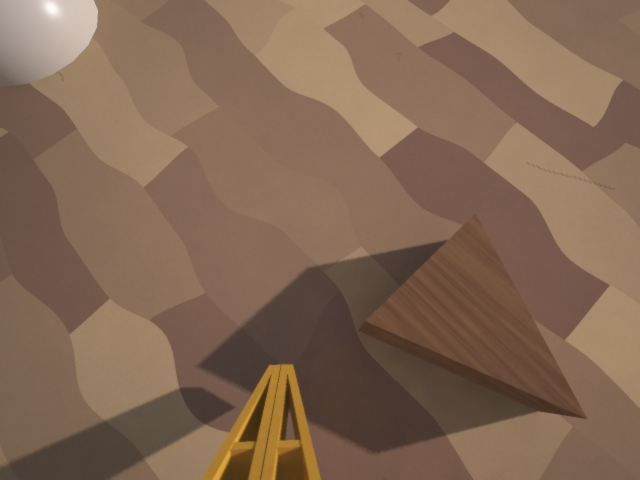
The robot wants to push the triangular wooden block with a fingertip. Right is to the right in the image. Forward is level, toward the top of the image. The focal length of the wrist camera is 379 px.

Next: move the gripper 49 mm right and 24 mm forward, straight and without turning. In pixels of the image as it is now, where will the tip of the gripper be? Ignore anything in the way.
(467, 284)

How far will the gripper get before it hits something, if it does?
About 21 mm
